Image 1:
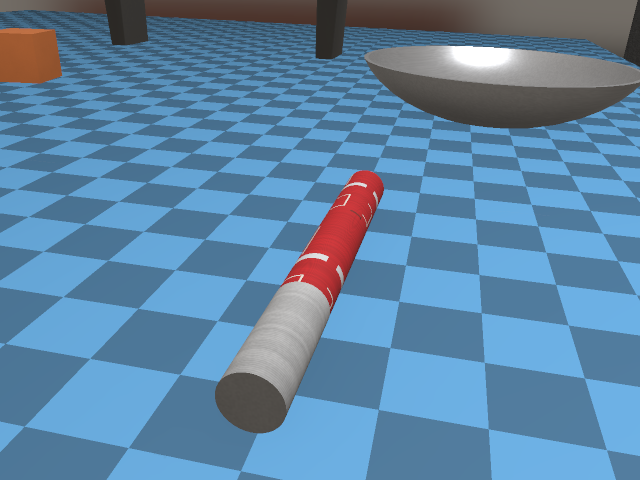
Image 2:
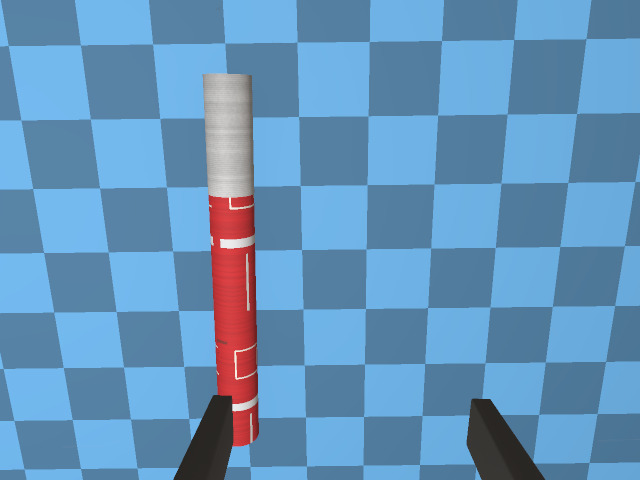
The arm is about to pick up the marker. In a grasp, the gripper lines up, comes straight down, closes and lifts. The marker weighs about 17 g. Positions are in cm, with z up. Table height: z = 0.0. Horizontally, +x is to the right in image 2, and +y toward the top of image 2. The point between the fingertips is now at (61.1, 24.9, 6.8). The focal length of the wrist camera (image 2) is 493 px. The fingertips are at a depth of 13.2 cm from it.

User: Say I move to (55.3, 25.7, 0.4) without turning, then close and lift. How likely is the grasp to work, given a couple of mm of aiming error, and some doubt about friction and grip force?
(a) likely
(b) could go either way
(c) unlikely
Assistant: a

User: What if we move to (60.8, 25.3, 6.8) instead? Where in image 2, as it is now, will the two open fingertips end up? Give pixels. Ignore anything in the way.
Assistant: (219, 405) and (457, 408)

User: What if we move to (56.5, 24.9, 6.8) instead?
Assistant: (60, 419) and (297, 422)
